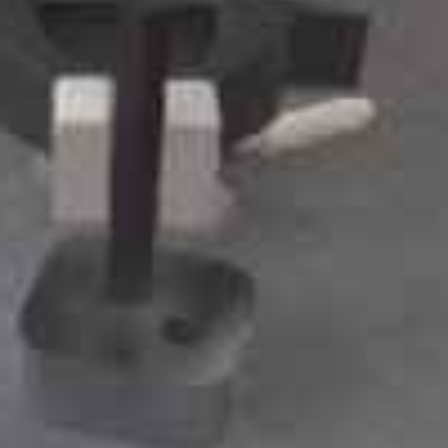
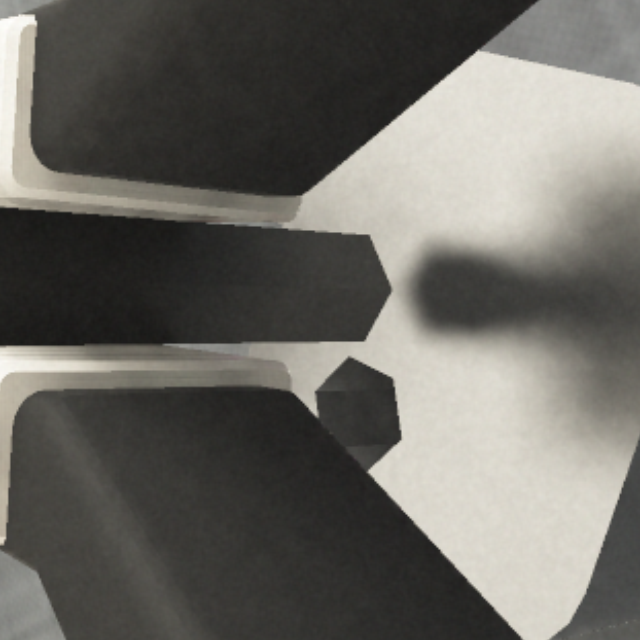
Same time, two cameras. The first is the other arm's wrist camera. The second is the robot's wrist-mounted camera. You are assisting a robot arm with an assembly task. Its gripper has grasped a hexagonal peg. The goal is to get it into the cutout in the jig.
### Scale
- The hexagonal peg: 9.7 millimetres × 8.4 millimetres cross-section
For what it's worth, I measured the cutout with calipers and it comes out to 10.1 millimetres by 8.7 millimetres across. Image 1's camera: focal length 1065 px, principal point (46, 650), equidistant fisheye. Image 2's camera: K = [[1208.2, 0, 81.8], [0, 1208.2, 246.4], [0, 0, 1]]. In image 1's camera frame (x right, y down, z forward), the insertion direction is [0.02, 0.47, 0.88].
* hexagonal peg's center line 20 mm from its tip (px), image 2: (159, 280)
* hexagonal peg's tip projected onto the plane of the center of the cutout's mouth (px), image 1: (125, 316)

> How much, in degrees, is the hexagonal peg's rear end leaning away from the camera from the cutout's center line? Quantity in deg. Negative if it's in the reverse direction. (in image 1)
2

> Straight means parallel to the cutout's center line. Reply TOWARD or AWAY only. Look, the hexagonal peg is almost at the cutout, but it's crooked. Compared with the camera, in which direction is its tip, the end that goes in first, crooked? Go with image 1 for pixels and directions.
TOWARD
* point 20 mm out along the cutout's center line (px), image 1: (189, 254)
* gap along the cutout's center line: 6.9 mm
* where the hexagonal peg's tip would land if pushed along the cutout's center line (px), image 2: (397, 289)
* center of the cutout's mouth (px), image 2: (356, 414)

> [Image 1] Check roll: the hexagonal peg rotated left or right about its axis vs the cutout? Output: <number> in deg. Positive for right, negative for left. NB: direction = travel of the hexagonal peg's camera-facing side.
16

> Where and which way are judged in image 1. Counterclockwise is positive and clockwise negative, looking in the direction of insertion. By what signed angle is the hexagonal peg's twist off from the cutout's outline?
+16°
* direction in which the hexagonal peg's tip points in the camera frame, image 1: [0.01, 0.50, 0.87]
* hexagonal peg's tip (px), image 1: (127, 291)

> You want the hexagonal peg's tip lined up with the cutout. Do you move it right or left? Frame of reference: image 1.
right

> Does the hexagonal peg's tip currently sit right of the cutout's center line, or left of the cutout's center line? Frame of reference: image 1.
left

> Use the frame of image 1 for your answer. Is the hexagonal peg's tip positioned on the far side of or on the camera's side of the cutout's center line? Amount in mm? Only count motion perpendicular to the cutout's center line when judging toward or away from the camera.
2.5 mm to the far side

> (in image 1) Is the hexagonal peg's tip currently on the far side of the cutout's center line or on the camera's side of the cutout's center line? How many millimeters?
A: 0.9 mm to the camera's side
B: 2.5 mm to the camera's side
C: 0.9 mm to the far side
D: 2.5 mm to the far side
D

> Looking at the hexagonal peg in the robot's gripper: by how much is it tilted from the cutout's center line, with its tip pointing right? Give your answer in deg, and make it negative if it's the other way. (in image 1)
-1
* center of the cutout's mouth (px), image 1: (181, 330)
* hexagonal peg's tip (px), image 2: (342, 286)
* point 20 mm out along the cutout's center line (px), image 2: (183, 421)
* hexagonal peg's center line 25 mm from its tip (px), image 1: (133, 187)

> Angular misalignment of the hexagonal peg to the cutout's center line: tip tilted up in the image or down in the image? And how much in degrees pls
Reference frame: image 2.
1° up

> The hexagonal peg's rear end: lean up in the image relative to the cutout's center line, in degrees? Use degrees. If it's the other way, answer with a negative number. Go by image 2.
-1
